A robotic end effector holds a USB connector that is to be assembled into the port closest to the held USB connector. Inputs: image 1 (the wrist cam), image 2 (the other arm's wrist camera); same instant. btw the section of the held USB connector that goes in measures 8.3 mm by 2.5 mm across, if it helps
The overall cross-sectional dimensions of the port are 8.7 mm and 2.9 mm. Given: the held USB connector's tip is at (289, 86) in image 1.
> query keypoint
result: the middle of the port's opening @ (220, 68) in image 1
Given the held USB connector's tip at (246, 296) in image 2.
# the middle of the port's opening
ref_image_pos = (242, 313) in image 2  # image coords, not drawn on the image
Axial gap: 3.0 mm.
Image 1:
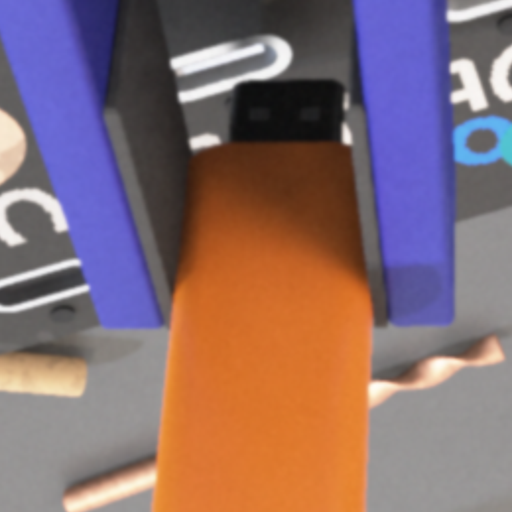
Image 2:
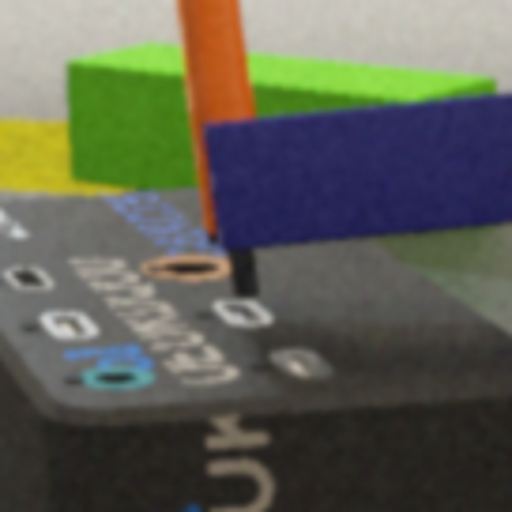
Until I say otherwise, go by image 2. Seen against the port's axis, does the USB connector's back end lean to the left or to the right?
left

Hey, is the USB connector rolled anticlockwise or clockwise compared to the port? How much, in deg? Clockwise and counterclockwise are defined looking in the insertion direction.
clockwise, 10.8 deg

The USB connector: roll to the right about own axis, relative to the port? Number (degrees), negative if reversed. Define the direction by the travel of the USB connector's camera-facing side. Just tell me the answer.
-10.8

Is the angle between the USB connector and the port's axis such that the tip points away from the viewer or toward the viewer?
toward

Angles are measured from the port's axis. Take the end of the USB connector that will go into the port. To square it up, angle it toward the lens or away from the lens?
Away from the lens

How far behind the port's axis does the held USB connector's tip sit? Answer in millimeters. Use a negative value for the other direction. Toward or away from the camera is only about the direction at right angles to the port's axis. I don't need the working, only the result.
-5

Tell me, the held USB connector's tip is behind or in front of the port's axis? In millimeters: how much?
in front, 5 mm

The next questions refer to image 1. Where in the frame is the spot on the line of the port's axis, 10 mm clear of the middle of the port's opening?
(236, 173)

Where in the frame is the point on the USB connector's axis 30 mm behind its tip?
(262, 464)

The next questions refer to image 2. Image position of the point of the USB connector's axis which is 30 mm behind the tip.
(209, 17)

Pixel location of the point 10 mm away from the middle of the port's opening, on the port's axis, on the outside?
(238, 222)

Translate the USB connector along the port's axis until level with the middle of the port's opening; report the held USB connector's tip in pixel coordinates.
(247, 324)

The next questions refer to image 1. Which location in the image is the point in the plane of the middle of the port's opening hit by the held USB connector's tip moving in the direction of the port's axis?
(283, 56)

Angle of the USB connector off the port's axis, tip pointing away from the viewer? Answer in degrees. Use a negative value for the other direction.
-4.3

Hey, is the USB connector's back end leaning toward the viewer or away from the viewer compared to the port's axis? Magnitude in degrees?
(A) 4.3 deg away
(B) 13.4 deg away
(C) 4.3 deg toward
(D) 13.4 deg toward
A
